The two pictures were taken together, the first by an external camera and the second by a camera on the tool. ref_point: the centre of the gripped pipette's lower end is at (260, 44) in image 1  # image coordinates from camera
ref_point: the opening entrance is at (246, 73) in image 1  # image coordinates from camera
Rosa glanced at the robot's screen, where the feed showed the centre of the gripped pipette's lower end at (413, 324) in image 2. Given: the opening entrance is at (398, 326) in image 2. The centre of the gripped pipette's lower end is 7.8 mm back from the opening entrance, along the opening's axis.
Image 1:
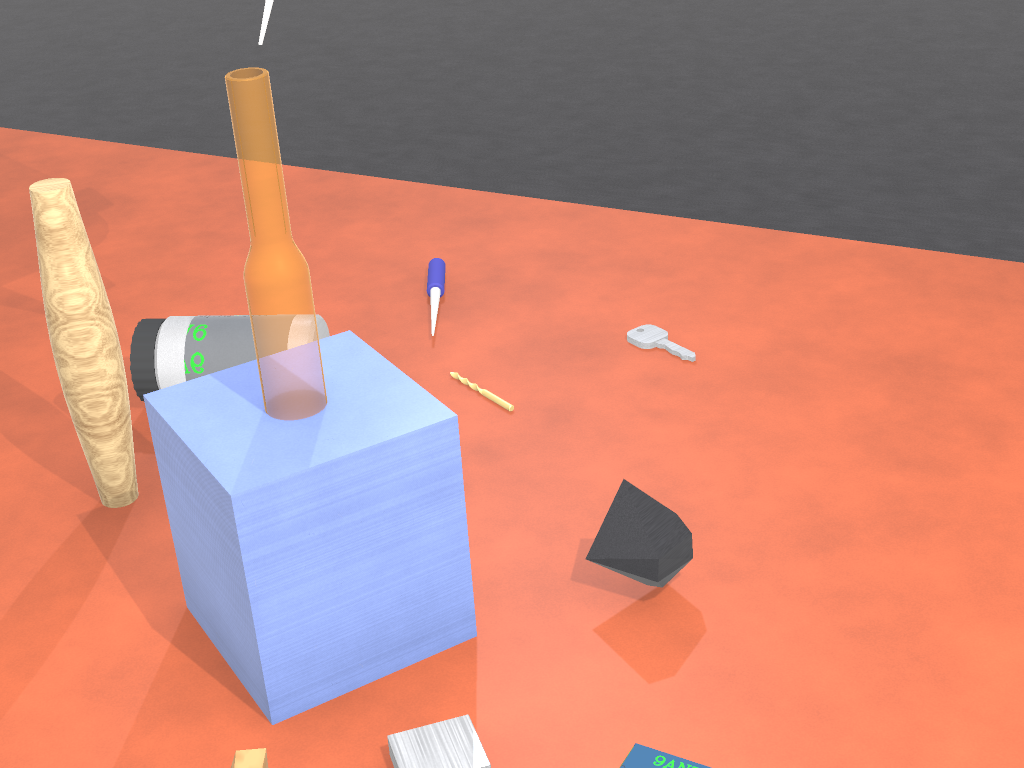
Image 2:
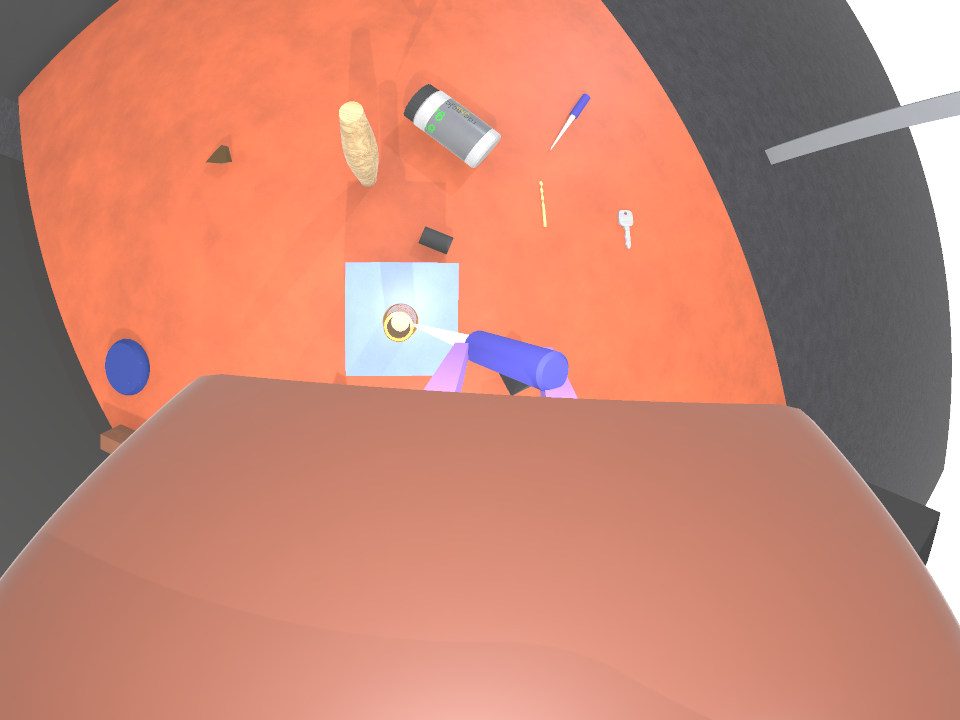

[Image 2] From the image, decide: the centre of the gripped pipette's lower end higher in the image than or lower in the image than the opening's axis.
Higher

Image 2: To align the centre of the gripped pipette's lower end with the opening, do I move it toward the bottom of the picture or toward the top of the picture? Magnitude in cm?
Down, 0.10 cm

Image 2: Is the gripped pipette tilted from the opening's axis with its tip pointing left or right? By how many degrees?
Left, 19°

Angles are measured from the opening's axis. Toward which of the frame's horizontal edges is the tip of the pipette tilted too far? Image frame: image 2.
Toward the top edge
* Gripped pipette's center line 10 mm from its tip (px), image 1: (266, 13)
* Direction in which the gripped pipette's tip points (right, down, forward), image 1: [-0.27, 0.89, 0.36]
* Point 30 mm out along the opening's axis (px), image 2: (397, 330)
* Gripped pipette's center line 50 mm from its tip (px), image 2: (469, 343)
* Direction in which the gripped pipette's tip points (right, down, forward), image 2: [-0.50, -0.20, 0.84]
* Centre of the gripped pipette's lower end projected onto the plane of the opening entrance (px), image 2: (413, 324)
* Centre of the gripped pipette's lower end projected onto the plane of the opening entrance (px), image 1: (263, 68)
